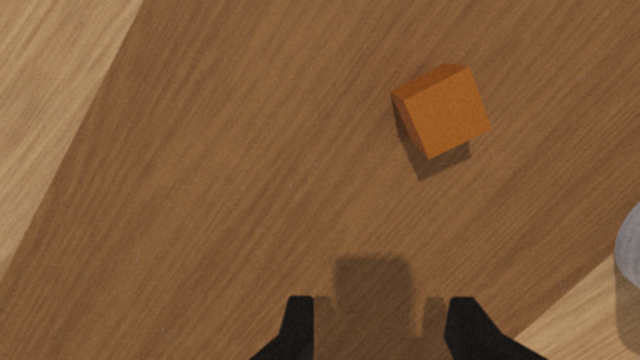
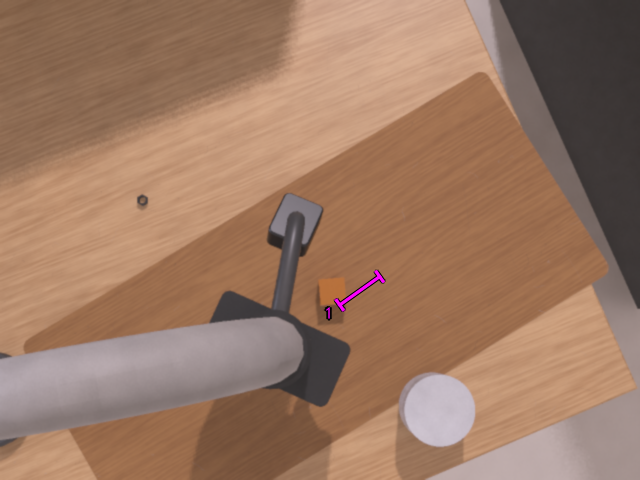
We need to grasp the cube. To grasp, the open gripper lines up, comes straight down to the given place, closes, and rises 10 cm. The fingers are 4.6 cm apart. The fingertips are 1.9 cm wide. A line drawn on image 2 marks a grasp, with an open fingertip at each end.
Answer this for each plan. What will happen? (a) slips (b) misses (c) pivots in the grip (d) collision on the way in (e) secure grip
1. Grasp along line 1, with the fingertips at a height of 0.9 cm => d
